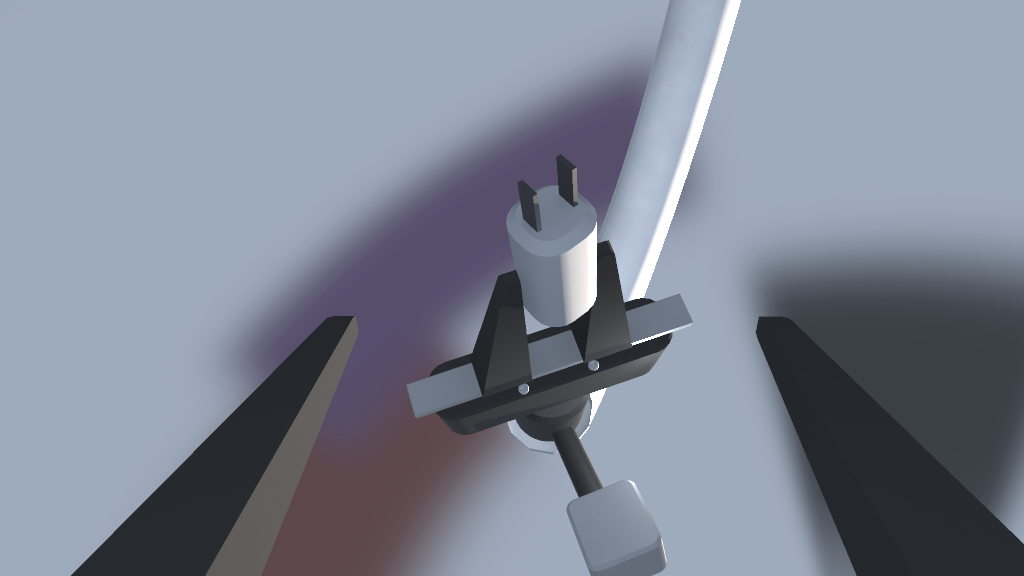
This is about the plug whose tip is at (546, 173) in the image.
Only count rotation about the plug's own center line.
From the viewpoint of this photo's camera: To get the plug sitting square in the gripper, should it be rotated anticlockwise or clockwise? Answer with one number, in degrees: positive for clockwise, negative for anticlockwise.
20.0

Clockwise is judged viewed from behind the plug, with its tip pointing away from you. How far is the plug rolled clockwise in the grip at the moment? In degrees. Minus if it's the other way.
20.0
